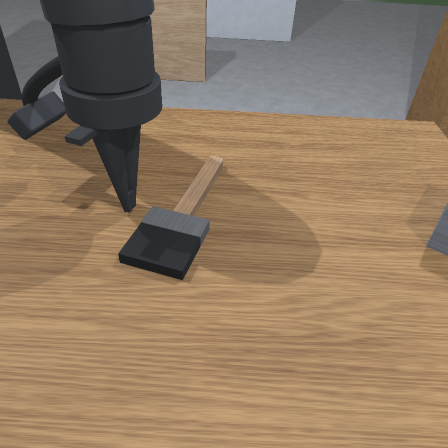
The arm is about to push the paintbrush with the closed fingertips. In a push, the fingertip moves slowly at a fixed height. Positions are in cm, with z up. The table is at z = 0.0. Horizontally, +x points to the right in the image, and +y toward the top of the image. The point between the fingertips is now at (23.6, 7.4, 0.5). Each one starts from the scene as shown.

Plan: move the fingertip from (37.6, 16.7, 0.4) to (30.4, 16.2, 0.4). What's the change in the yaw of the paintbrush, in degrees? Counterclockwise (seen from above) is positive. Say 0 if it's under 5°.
13

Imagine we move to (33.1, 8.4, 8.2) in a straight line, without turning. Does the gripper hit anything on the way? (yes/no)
no

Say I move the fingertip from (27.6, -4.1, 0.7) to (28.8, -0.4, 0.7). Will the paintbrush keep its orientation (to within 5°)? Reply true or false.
true

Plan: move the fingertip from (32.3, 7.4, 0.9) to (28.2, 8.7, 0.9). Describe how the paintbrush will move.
It slides, and turns counterclockwise by about 20° (seen from above).

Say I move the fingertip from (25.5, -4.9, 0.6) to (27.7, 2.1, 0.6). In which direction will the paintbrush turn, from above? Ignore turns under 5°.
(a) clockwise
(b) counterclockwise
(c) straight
c

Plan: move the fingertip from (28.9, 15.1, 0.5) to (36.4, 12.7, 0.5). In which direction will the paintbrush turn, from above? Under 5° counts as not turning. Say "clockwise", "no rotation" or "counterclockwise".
clockwise

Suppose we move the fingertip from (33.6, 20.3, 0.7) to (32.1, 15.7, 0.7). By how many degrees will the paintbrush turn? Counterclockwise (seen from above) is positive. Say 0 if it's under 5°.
0

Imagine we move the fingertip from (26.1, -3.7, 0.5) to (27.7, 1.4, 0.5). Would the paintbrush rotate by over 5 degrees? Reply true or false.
false
